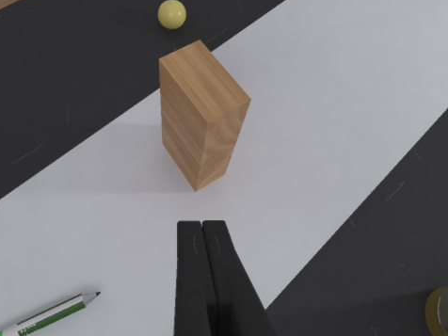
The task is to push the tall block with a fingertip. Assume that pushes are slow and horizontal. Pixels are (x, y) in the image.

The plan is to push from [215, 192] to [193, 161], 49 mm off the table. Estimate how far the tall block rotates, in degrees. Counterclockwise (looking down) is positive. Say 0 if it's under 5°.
-16

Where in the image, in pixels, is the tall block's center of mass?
[197, 126]

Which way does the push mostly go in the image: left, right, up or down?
up
